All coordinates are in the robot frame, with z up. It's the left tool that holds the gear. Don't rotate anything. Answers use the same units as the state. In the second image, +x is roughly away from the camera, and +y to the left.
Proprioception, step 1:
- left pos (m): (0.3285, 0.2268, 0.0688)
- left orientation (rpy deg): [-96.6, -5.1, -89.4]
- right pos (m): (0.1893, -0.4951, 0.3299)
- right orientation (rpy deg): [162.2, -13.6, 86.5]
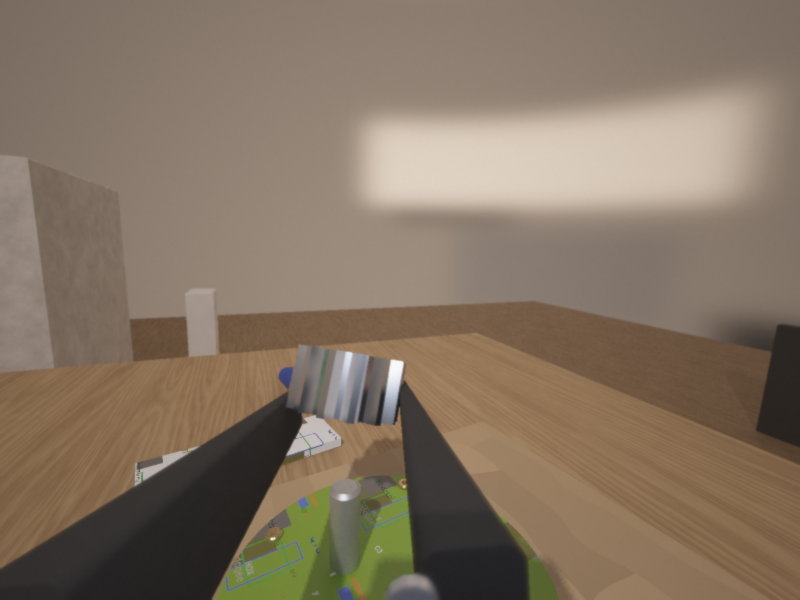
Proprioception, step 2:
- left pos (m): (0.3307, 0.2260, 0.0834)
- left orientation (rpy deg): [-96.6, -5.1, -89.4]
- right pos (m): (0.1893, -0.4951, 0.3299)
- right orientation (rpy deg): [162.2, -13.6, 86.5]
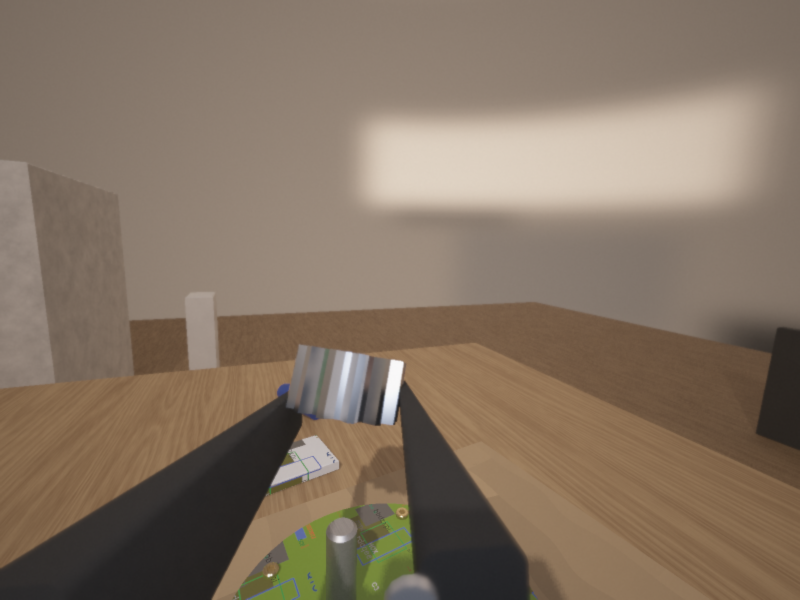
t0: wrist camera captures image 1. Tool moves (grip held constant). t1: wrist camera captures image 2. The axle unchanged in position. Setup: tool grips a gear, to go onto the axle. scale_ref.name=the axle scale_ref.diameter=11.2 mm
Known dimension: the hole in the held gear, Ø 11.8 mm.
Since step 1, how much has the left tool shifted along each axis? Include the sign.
(0.0022, -0.0008, 0.0146)

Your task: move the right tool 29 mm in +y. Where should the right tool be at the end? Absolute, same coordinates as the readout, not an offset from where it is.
(0.1893, -0.4661, 0.3299)

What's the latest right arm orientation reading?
[162.2, -13.6, 86.5]
